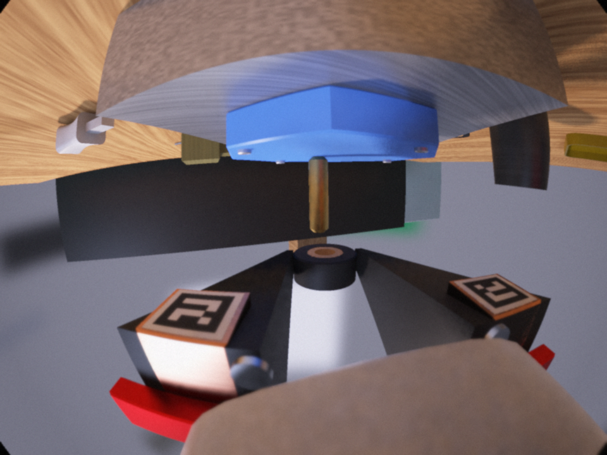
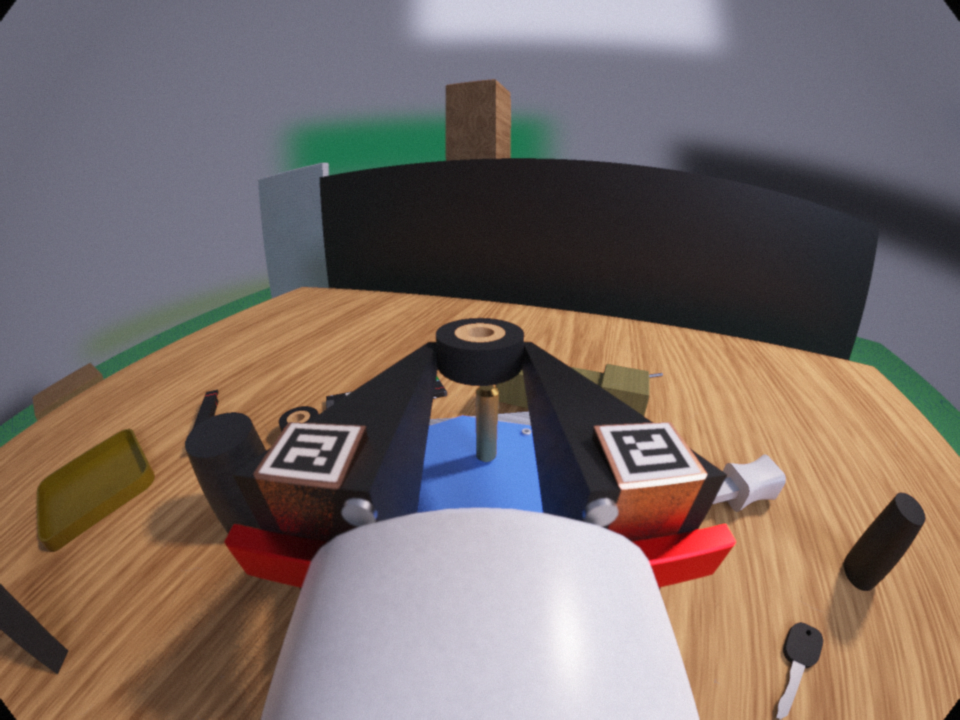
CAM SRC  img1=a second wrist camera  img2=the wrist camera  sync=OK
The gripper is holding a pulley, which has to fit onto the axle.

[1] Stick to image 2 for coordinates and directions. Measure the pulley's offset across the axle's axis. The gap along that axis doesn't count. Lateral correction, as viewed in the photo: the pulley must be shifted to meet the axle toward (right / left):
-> Right
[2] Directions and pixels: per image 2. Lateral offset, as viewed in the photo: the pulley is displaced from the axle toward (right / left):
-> Left
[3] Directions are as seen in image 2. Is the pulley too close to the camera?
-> Yes.
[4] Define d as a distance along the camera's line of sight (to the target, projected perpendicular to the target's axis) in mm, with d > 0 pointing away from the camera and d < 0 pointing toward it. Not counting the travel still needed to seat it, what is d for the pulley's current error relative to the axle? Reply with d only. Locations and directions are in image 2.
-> -1.7
